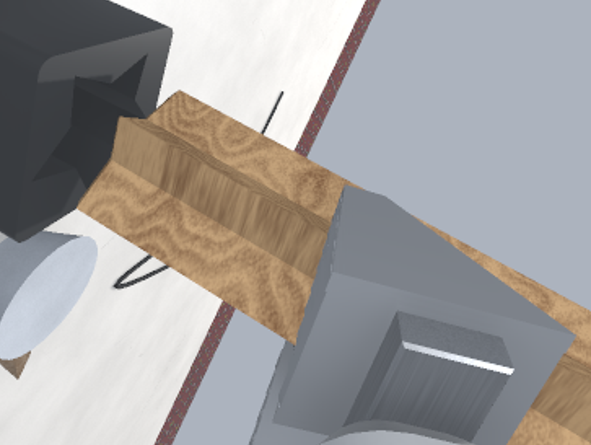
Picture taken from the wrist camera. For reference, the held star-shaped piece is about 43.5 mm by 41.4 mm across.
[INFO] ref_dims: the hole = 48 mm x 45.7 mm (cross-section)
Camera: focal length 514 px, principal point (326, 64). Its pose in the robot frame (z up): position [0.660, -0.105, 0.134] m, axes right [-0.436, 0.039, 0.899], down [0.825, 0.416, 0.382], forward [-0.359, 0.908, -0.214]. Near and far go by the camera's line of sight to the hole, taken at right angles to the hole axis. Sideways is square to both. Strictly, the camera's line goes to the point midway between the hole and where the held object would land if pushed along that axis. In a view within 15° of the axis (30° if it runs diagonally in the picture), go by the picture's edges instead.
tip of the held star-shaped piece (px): (133, 153)
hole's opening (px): (102, 125)
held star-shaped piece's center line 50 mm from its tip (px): (278, 237)
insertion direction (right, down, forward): [-0.90, -0.38, 0.21]
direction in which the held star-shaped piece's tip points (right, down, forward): [-0.88, -0.43, 0.20]
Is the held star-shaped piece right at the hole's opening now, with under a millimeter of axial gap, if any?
no
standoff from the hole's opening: 11.0 mm
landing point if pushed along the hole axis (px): (103, 137)
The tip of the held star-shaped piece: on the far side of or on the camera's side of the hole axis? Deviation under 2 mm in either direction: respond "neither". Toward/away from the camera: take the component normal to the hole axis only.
far side
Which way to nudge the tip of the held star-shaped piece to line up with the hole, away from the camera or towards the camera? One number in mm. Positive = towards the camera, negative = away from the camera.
+4.4
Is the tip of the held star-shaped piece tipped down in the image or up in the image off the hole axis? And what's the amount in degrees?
up, 3 degrees
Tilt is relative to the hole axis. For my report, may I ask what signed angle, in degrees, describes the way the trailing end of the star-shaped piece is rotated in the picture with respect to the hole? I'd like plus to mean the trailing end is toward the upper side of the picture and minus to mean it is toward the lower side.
-3°
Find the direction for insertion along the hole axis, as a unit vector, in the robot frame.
[0.00, 0.00, -1.00]
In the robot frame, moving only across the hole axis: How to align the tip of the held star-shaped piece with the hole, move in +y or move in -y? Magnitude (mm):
-y, 4.6 mm
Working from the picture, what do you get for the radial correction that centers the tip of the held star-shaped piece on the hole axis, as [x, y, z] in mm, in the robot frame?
[-2.8, -4.6, 0.0]
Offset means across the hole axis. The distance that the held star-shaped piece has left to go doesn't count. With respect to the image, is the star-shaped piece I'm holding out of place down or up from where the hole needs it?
down
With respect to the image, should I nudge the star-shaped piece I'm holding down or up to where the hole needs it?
up
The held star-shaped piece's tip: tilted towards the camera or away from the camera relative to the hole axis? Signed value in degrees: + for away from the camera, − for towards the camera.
-2
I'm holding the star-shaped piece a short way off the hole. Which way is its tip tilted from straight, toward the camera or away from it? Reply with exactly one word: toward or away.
toward
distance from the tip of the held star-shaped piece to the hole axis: 5.4 mm
